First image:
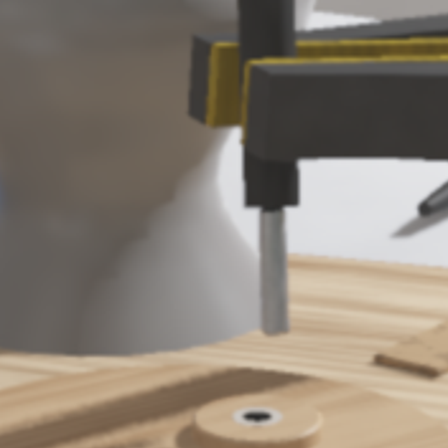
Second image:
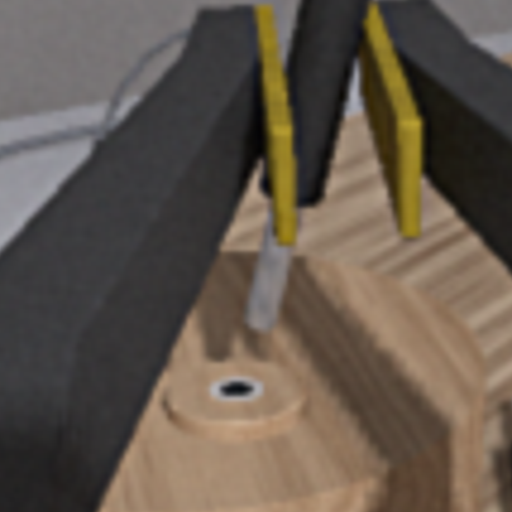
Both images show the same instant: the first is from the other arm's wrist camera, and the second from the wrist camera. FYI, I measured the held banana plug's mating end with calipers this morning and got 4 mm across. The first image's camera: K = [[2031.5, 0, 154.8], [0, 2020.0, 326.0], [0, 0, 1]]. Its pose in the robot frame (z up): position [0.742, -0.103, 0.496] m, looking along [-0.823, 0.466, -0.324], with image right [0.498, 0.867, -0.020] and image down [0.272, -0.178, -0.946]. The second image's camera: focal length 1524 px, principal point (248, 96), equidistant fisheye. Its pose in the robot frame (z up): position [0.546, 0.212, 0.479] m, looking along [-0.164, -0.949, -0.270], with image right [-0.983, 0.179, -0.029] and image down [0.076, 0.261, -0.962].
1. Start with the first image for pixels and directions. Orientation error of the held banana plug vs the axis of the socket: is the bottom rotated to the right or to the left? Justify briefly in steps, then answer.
Bottom at (275, 335)
30 mm back along its center line: (269, 121)
If it were straight, that would be at (275, 127)
The difference has a component of 5.8 px to the left
At about 7.31 px/mm, that's 5.8 / 7.31 = 0.8 mm
Its top leans asin(0.8 / 30) = 2° that way, so its bottom points to the right
So: Right
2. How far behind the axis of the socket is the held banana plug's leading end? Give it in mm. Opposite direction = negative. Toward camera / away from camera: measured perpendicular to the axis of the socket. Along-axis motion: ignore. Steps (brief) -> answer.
The first image: bottom at (275, 335), socket at (257, 416)
The second image: bottom at (258, 326), socket at (236, 389)
Let g be the gap along the axis, d the offset away from the first image's camera, and s the offset to the right in the first image
s ≈ 2.6 mm
In the first image it looks 11.5 mm out along the axis: 0.93 g + 0.37 d = 11.5
In the second image it looks 3.0 mm across the axis (right is positive): 0.91 d - 0.4 s = 3.0
Solving: g = 10.6 mm, d = 4.4 mm
So: 4.4
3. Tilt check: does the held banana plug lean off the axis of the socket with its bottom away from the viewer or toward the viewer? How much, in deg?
Toward, 14 degrees
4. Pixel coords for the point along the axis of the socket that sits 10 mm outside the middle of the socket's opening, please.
(256, 349)
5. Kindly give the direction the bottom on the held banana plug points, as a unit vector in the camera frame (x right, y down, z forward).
[0.03, 1.00, 0.08]
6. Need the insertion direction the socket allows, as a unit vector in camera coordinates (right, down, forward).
[0.02, 0.95, 0.32]
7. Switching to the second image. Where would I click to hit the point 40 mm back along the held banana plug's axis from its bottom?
(332, 15)
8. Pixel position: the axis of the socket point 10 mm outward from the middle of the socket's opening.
(234, 317)
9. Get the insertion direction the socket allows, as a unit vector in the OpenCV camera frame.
[0.03, 0.96, 0.27]
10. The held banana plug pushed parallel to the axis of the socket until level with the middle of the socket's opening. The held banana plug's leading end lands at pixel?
(260, 403)
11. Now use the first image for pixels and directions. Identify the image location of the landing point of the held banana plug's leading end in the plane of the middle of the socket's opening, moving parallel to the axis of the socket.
(275, 405)
